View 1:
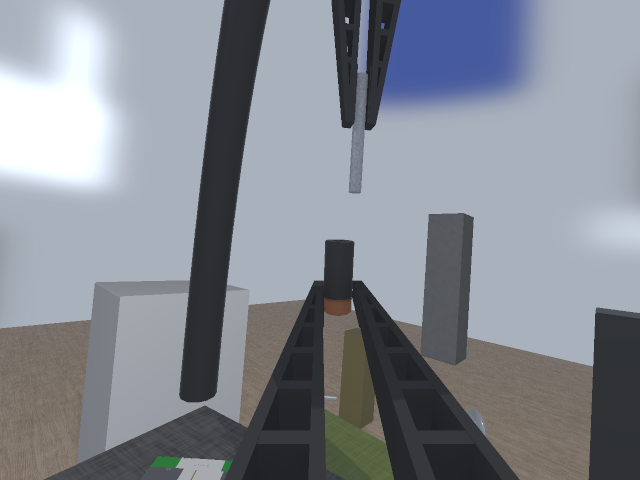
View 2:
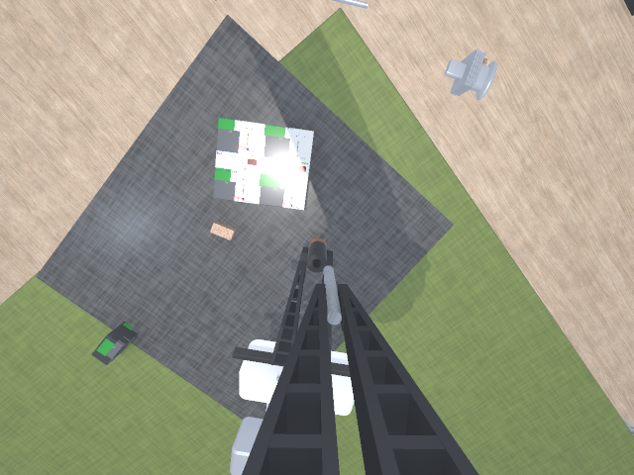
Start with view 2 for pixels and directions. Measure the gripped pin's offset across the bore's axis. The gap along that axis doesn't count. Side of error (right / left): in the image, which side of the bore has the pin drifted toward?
Right

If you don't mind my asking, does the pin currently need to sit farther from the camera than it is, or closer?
farther

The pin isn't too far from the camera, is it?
No, it isn't.

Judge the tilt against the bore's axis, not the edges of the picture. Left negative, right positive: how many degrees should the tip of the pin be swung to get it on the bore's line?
1.9°

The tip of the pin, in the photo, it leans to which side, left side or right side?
left

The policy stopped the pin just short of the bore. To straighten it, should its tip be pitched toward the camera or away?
Its tip should be pitched toward the camera.

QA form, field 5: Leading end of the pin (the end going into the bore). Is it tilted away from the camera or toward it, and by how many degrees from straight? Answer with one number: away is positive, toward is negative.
4.9°
